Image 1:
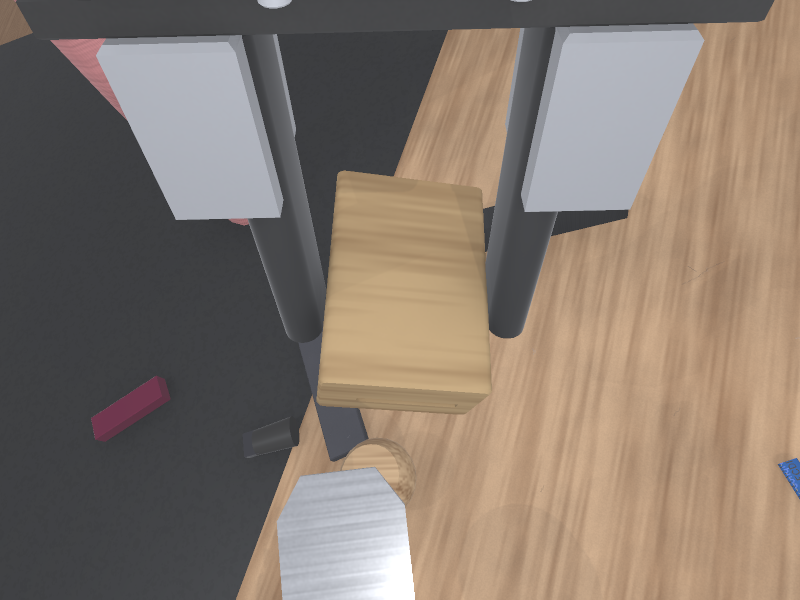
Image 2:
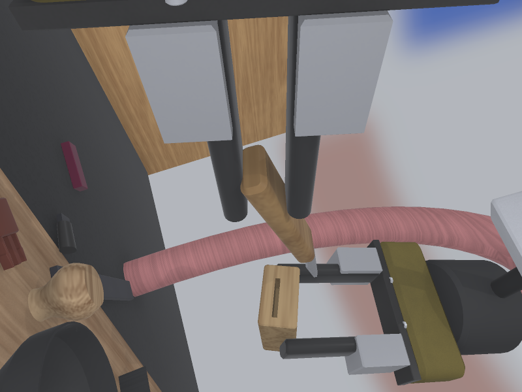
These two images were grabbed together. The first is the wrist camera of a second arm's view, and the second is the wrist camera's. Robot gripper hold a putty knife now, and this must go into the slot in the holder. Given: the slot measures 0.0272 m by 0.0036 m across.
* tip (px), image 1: x=337, y=471
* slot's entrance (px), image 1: x=406, y=402
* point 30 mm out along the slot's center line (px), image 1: x=404, y=525
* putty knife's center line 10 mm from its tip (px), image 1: x=342, y=522
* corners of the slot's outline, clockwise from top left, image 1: x=356, y=397, x=458, y=404, x=454, y=407, x=355, y=401
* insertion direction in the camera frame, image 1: [0.02, -0.91, 0.42]
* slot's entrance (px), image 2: x=276, y=297
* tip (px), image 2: x=315, y=260
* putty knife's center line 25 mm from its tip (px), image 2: x=306, y=248
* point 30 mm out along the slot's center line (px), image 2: x=275, y=278
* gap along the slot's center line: 21.2 mm
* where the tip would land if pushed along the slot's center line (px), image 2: x=313, y=274
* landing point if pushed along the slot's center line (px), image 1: x=344, y=371

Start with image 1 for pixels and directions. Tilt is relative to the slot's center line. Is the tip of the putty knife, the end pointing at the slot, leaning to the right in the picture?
No

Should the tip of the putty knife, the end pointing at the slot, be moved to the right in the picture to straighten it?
Yes

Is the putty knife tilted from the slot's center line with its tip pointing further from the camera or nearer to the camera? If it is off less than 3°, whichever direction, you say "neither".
nearer

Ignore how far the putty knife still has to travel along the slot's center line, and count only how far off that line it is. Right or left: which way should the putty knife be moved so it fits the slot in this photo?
right

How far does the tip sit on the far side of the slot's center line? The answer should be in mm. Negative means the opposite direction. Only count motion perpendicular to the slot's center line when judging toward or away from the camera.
-26.4

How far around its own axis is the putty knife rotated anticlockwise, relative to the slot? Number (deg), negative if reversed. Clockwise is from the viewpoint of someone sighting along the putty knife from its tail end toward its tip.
8

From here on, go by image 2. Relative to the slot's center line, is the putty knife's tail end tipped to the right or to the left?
left

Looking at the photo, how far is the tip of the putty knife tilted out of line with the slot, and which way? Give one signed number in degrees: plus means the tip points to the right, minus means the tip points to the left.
15°

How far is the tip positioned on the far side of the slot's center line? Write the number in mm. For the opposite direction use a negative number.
18.1

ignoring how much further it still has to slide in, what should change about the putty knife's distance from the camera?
make it closer

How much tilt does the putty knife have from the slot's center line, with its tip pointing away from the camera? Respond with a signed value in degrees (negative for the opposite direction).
11
